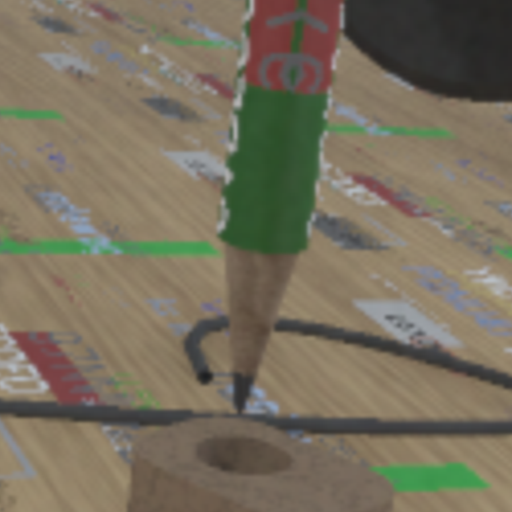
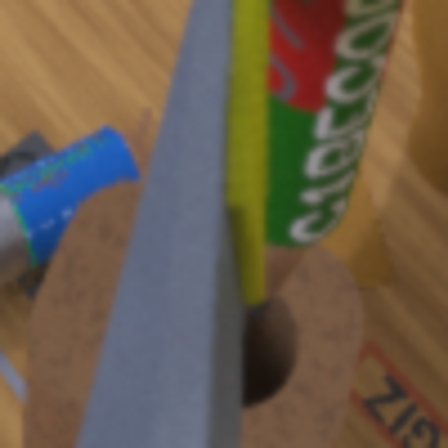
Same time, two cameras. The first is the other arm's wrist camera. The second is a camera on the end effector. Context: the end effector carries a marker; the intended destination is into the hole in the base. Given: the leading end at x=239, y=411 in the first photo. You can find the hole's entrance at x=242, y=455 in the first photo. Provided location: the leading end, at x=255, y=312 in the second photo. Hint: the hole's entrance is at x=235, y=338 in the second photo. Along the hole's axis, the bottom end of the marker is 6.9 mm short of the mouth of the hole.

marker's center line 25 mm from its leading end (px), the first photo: x=260, y=255
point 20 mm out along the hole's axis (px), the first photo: x=259, y=332
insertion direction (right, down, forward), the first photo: [-0.13, 0.92, 0.37]
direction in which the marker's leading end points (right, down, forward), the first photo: [-0.14, 0.91, 0.39]
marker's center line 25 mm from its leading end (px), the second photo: x=282, y=195
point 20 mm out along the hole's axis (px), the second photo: x=256, y=254
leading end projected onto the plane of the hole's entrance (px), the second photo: x=248, y=339
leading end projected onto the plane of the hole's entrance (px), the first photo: x=233, y=452
